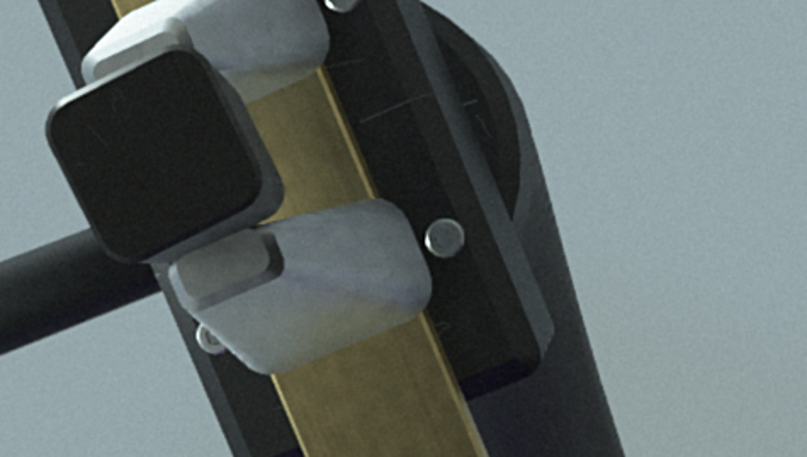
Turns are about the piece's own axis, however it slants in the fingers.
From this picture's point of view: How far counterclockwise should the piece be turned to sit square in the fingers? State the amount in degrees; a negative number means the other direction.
-4
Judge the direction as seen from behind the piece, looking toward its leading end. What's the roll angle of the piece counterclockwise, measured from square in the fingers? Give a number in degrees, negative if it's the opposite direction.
-4
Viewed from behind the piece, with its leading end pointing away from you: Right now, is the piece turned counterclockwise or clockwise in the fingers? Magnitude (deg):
clockwise, 4°
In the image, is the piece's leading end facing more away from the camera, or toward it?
toward
